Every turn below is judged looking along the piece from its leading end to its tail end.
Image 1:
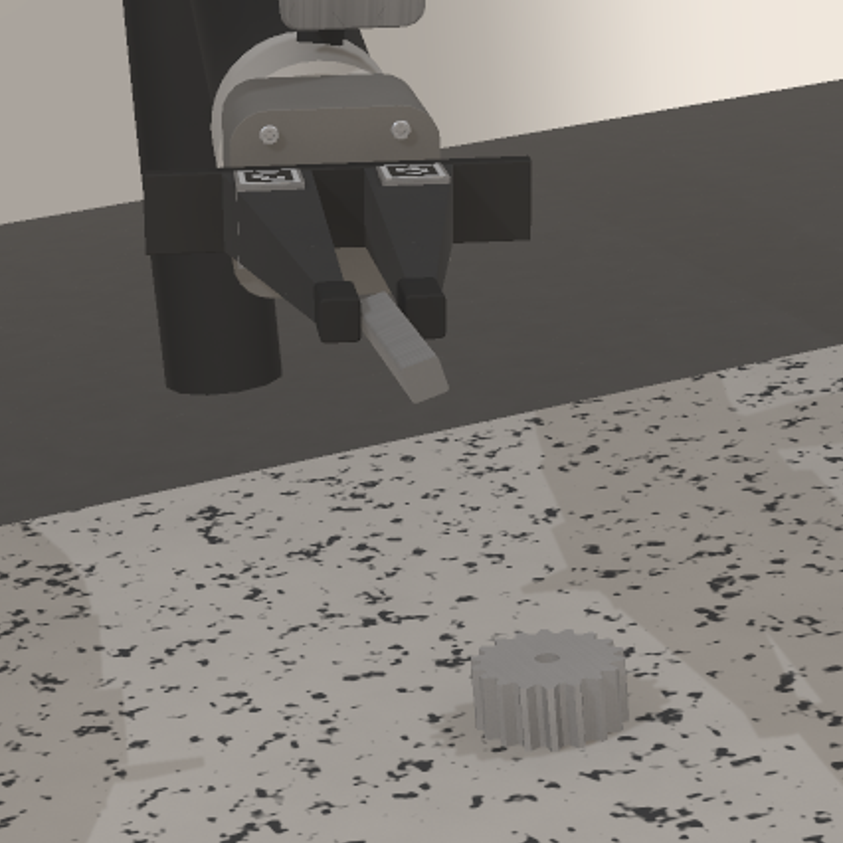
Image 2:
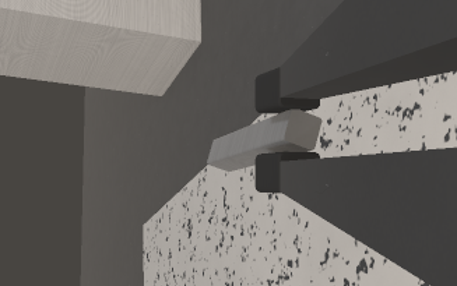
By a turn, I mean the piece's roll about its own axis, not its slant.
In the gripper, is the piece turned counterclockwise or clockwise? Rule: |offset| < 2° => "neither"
counterclockwise

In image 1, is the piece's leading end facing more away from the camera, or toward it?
toward

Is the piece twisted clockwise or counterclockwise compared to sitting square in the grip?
counterclockwise

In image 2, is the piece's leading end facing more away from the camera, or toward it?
away
